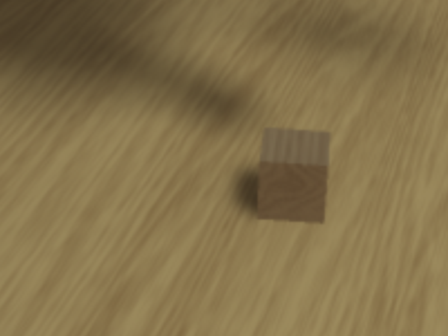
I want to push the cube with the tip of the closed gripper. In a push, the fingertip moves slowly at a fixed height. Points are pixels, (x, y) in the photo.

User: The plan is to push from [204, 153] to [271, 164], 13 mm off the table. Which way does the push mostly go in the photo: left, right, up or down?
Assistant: right

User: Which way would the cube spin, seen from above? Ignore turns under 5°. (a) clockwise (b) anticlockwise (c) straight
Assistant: c
